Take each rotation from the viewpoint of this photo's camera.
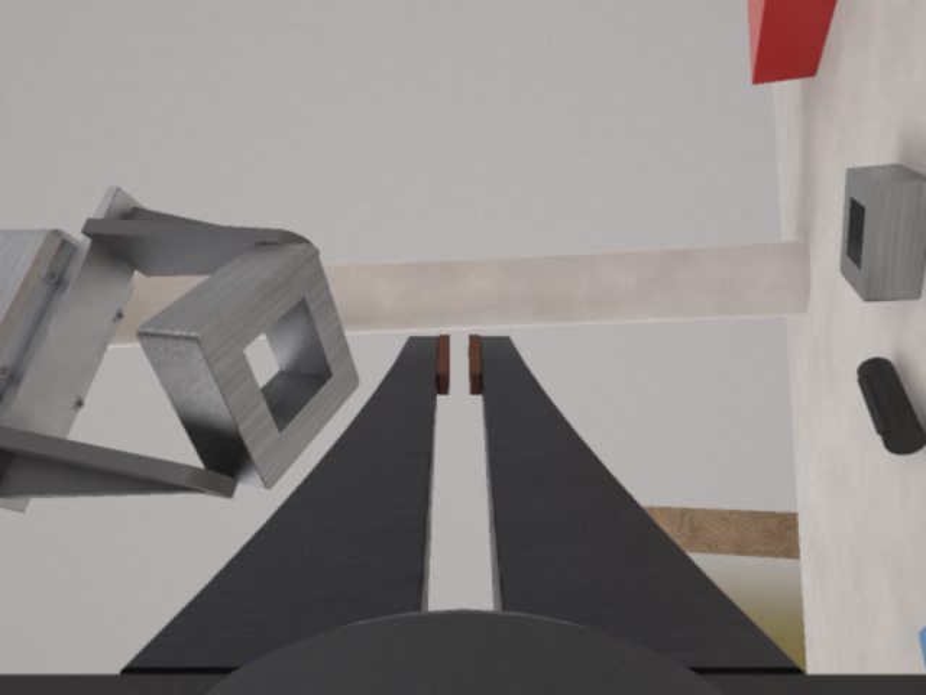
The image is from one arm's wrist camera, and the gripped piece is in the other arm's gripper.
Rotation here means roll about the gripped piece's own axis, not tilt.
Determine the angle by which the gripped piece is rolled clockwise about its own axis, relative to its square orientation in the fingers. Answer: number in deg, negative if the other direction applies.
32
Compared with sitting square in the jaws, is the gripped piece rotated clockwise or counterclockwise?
clockwise
